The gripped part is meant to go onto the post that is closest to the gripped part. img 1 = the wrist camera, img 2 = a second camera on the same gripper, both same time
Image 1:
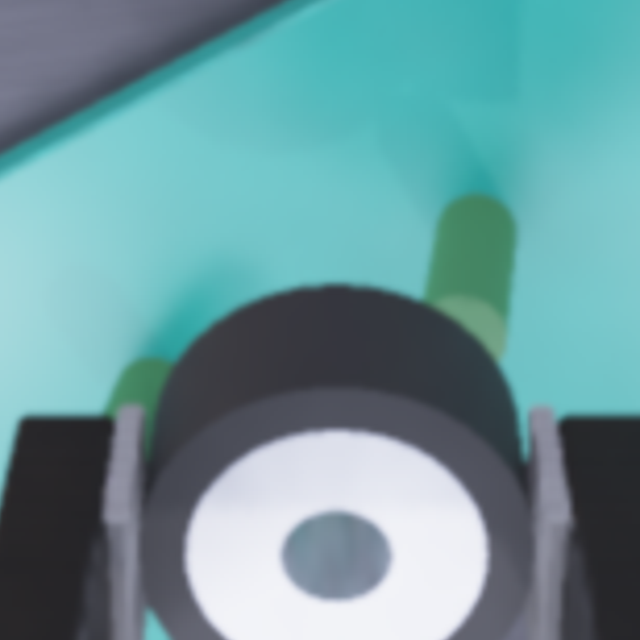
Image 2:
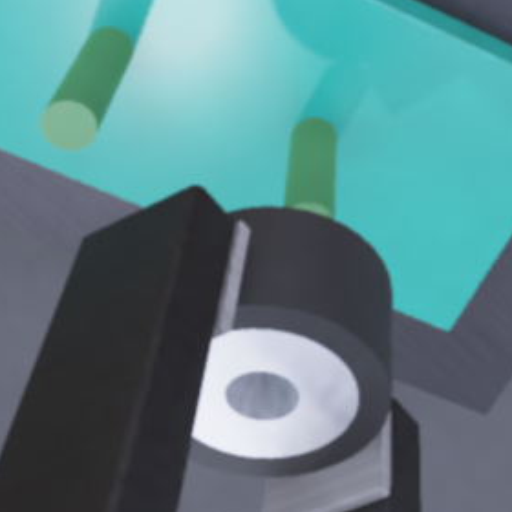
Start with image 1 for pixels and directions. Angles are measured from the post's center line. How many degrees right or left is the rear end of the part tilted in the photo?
7.5° right.
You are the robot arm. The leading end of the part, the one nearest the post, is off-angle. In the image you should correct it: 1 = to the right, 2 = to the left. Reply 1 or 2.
1
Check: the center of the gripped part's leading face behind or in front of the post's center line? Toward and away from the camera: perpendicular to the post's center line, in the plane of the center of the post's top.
in front
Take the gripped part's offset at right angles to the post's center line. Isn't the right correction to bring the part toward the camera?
No
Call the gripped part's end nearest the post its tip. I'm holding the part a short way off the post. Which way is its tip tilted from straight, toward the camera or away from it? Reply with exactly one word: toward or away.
toward
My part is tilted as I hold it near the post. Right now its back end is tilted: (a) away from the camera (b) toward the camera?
a
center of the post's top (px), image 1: [461, 338]
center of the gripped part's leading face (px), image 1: [336, 437]
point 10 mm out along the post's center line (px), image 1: [455, 383]
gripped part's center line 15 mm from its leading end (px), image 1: [336, 545]
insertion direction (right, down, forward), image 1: [0.11, -0.29, 0.95]
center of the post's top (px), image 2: [307, 225]
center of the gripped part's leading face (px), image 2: [277, 288]
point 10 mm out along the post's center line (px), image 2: [305, 265]
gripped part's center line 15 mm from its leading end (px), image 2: [263, 385]
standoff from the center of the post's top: 26.4 mm
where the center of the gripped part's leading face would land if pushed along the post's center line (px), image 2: [289, 178]
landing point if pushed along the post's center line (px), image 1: [367, 311]
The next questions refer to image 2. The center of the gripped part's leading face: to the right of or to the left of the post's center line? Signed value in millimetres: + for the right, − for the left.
-3.7
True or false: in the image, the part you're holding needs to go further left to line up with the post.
False
